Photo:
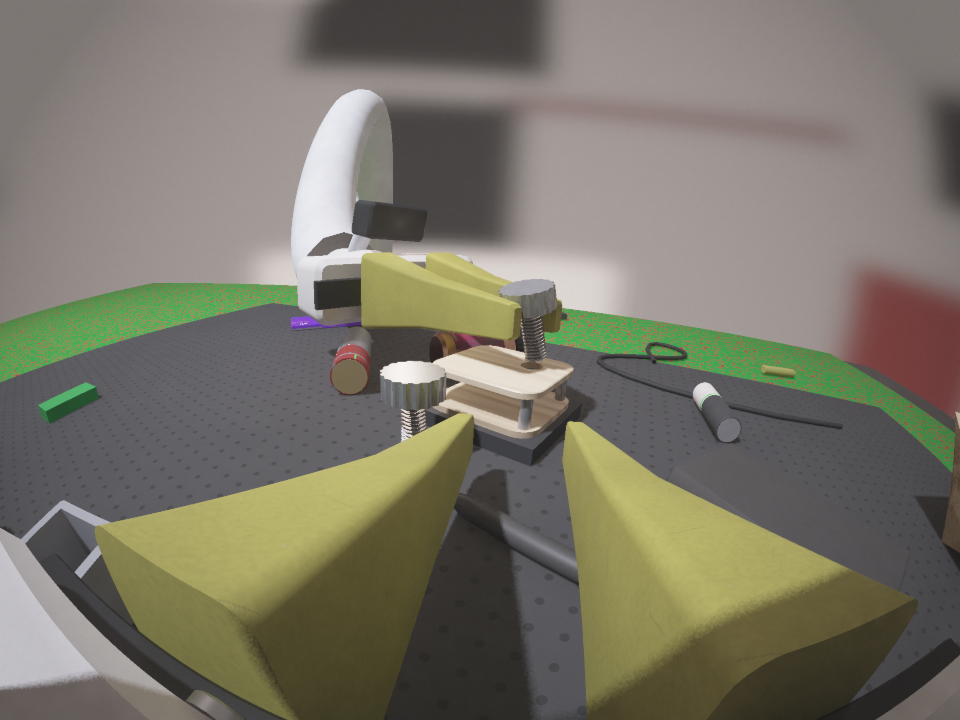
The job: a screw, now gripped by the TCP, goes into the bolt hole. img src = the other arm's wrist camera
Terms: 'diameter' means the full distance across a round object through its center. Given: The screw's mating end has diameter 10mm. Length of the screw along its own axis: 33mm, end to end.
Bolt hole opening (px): (532, 365)
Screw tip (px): (536, 357)
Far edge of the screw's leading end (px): (536, 352)
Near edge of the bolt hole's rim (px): (531, 369)
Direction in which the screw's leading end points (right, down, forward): [0.18, 0.88, 0.44]
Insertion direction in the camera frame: [-0.06, 0.95, 0.32]
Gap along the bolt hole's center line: 3.4 mm
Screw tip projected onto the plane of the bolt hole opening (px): (535, 364)
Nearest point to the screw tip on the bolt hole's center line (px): (532, 358)
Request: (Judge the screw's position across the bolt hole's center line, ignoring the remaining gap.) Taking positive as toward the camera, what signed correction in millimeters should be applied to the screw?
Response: +2.3 mm
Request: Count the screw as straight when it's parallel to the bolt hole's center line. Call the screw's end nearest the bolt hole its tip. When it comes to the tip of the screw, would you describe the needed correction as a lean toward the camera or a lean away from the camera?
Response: Toward
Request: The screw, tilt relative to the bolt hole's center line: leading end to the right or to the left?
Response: Right
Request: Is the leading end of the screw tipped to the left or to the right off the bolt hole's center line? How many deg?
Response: Right, 11.8°
